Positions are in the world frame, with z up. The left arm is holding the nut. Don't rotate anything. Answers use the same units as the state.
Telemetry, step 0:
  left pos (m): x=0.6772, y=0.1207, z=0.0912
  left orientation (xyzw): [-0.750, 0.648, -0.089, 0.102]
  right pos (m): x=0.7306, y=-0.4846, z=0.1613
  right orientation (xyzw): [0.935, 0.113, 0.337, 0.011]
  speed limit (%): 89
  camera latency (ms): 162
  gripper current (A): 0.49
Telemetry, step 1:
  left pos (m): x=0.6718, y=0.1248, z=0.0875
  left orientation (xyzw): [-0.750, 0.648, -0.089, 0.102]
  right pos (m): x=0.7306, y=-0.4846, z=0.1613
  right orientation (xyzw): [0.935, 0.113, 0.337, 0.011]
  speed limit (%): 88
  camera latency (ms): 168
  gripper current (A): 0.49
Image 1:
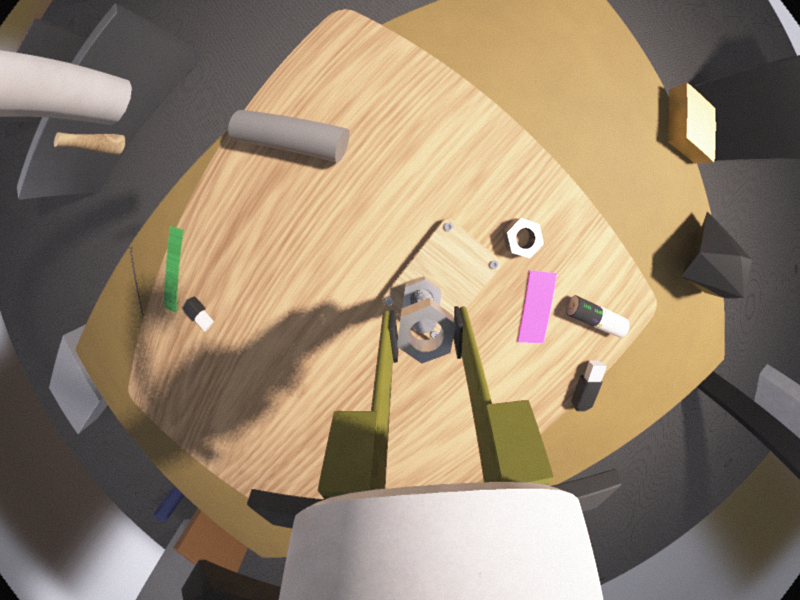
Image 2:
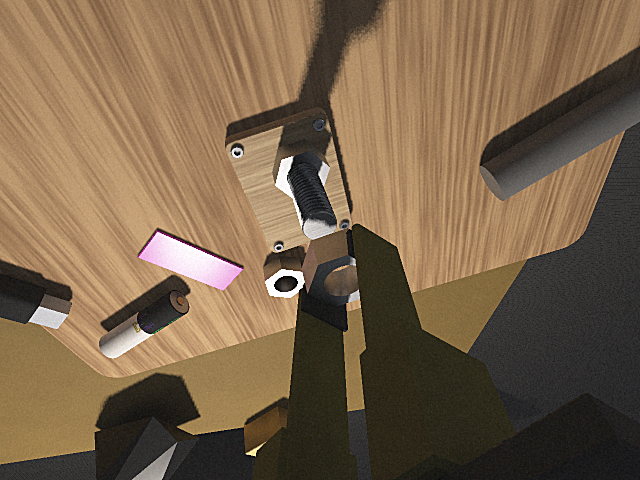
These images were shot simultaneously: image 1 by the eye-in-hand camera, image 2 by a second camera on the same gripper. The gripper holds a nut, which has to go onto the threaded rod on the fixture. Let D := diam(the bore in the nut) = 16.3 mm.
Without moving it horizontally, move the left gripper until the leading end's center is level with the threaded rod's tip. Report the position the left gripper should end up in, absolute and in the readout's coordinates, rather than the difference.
x=0.6718, y=0.1248, z=0.0705
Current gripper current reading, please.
0.49 A
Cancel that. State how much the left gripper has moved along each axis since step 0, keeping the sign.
x=-0.0054, y=0.0041, z=-0.0037
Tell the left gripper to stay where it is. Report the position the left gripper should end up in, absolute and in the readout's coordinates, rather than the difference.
x=0.6718, y=0.1248, z=0.0875
